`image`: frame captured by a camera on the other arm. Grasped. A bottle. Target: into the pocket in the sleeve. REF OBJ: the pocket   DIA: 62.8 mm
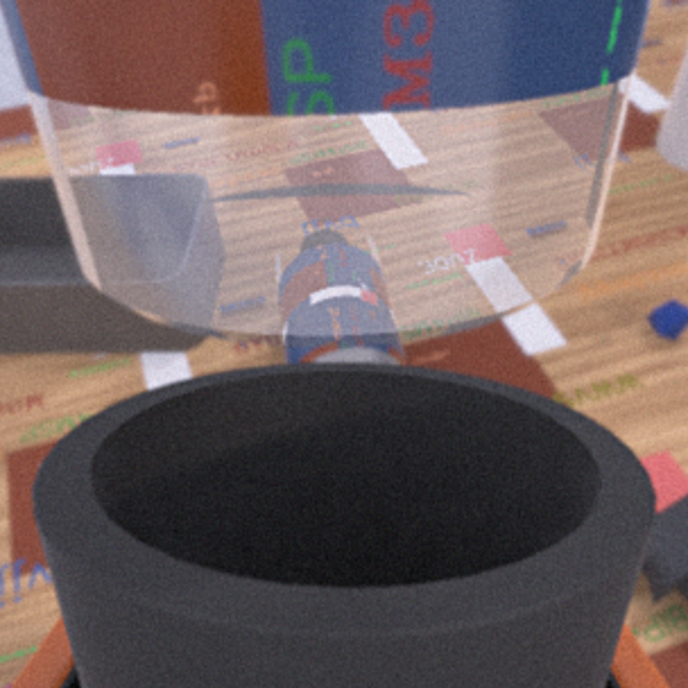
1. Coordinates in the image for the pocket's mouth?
(347, 443)

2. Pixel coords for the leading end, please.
(338, 243)

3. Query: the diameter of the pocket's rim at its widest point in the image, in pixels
511 px

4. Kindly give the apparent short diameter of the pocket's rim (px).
215 px

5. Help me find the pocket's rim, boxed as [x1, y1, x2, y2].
[90, 371, 601, 586]

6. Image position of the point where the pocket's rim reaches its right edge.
(586, 446)

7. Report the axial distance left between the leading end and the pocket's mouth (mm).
23 mm

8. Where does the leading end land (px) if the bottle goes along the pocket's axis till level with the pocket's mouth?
(337, 431)

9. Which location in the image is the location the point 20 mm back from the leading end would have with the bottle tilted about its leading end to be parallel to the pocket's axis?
(339, 25)

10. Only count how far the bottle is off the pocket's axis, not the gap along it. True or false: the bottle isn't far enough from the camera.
False

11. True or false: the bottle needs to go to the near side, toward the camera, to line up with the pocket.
True

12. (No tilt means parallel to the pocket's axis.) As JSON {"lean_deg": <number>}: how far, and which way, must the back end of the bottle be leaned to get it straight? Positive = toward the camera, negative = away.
{"lean_deg": -12}

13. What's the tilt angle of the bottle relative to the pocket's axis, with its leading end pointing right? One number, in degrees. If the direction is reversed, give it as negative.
2

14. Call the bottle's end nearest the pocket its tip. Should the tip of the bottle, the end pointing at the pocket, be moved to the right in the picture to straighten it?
No

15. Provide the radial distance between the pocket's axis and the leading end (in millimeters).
4 mm
